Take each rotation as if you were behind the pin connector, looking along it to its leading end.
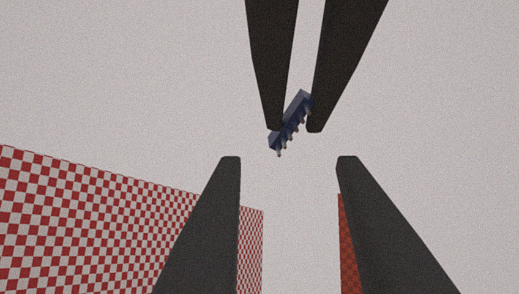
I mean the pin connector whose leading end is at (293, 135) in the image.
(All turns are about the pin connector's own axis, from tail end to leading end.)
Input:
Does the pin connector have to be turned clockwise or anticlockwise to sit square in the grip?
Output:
clockwise
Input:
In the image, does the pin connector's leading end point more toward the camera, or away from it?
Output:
toward
